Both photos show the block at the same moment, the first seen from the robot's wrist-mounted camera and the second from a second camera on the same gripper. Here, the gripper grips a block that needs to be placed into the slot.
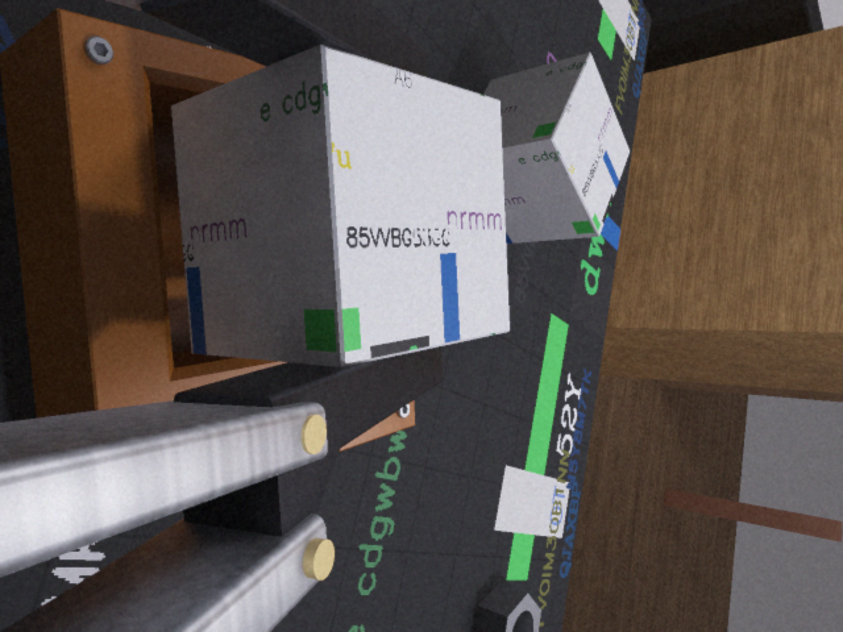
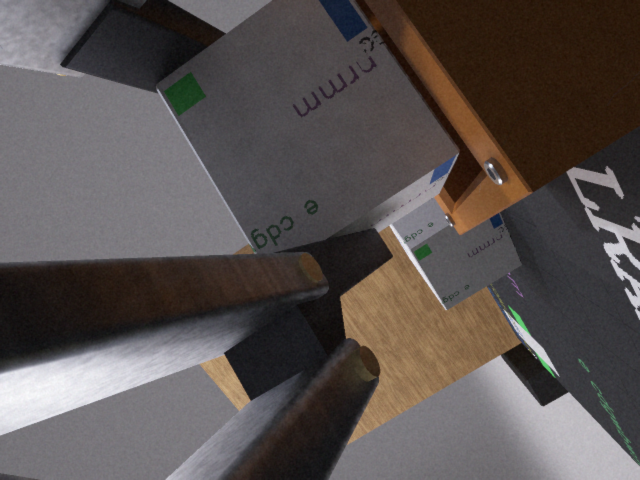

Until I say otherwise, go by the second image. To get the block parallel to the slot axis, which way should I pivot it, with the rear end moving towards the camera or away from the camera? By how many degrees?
0°
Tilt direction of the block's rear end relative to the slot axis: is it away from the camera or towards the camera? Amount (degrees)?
0°
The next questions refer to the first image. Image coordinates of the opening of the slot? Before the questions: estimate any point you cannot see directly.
(283, 228)
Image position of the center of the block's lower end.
(280, 232)
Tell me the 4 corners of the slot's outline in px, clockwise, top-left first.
(154, 79), (363, 121), (376, 335), (179, 368)
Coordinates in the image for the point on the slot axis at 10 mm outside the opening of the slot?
(314, 224)
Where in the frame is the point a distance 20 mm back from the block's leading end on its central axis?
(345, 224)
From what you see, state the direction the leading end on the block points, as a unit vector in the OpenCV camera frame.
[-0.76, -0.01, 0.65]
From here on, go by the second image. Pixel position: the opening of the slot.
(396, 100)
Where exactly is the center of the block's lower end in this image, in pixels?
(394, 96)
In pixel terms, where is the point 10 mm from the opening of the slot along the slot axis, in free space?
(360, 125)
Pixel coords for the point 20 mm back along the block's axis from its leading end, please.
(321, 145)
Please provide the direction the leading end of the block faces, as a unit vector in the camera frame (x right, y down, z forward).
[0.83, -0.54, -0.11]
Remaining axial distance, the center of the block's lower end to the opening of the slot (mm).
0 mm
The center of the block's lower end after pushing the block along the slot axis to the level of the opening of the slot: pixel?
(394, 96)
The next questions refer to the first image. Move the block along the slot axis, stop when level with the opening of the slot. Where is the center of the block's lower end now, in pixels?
(279, 232)
